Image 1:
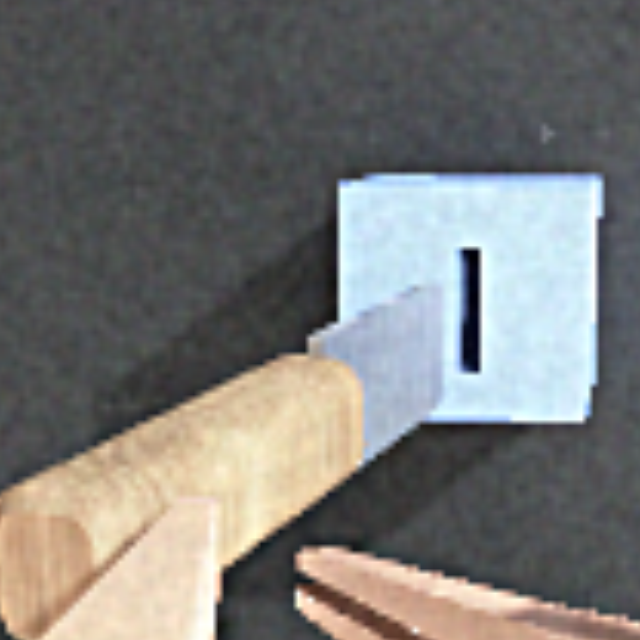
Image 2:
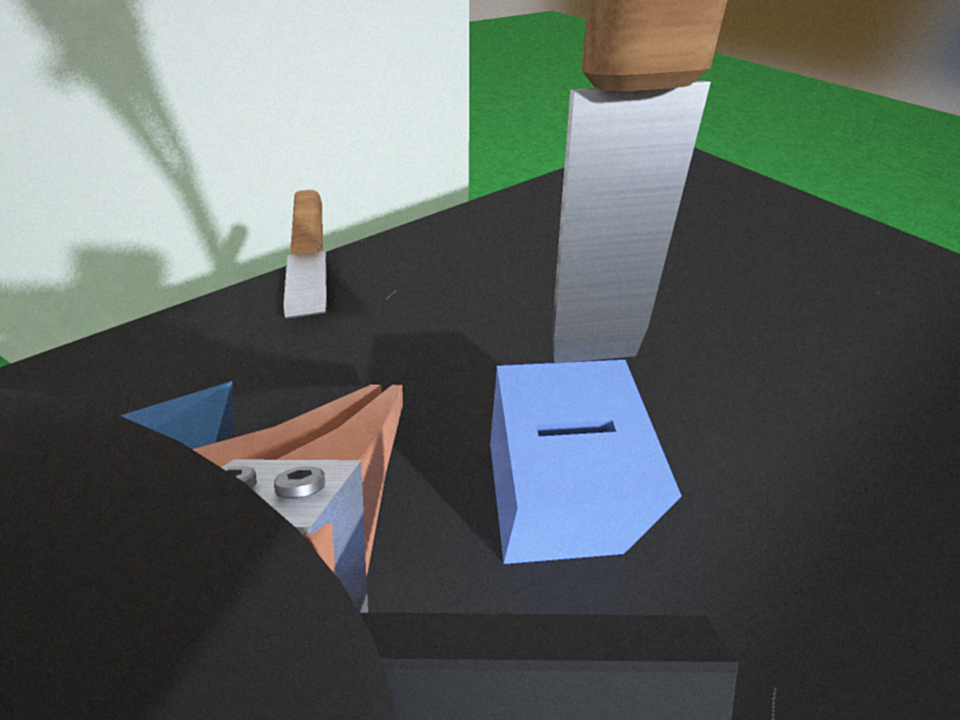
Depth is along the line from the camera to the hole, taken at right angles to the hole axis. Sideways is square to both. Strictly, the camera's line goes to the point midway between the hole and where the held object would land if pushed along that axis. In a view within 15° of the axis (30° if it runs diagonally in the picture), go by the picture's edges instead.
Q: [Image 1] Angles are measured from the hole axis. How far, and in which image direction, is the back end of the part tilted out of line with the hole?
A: 11° to the left

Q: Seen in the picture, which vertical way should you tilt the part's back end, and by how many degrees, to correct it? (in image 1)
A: Up, 3°

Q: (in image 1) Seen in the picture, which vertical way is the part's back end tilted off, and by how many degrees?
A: Down, 3°

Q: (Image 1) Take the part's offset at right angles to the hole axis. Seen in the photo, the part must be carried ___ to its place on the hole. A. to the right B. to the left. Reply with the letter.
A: A

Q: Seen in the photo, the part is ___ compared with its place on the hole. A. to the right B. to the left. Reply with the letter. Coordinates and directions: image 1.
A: B

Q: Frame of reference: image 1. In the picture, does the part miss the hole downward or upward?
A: It misses downward in the picture.
